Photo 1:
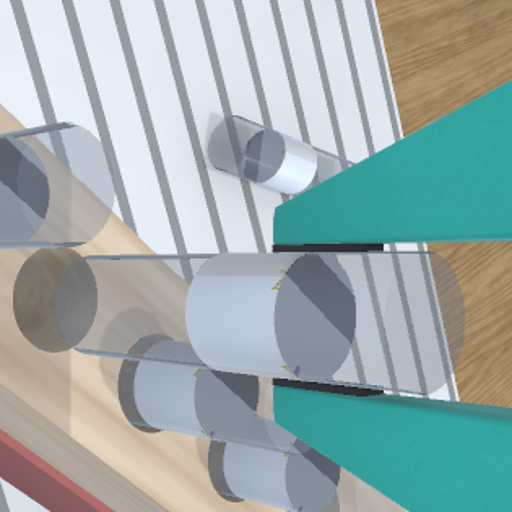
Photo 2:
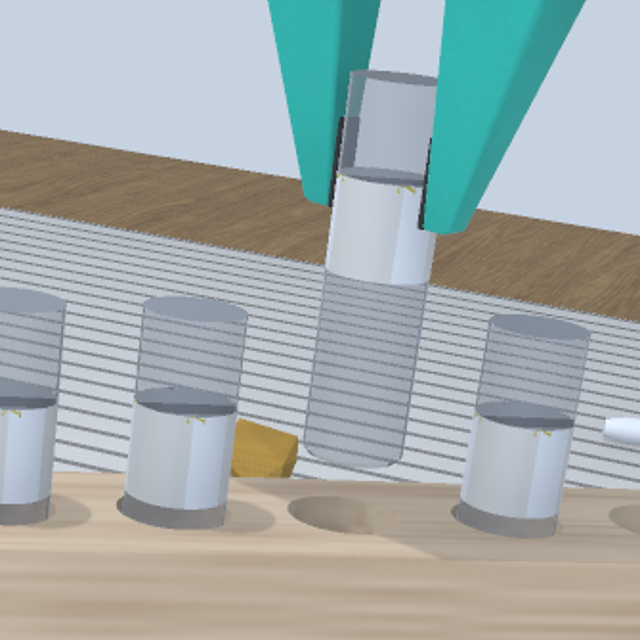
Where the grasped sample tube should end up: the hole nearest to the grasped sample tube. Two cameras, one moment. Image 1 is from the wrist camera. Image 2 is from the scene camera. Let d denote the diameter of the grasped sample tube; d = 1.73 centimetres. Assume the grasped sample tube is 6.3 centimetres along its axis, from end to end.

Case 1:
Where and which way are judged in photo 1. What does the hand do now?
It's lined up and straight, so slide it straight in.
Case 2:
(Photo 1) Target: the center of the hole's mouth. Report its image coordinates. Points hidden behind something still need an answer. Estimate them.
(56, 298)
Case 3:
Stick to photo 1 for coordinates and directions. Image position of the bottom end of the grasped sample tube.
(90, 304)
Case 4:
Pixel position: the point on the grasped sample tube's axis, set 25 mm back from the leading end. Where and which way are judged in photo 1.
(195, 310)
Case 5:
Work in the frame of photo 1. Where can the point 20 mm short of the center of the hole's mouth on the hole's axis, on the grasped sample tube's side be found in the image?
(130, 302)
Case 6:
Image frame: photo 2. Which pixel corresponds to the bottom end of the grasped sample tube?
(351, 454)
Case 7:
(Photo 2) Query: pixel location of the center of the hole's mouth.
(343, 514)
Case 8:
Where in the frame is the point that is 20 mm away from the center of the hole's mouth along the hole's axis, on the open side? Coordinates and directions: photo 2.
(359, 403)
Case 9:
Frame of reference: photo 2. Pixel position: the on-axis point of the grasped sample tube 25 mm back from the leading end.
(371, 311)
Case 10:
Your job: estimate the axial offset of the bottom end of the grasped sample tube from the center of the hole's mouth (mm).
10.6
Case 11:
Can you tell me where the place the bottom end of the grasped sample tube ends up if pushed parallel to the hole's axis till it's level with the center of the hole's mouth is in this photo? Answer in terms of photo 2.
(343, 512)
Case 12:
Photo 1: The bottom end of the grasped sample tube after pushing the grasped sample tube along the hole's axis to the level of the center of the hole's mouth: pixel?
(53, 302)
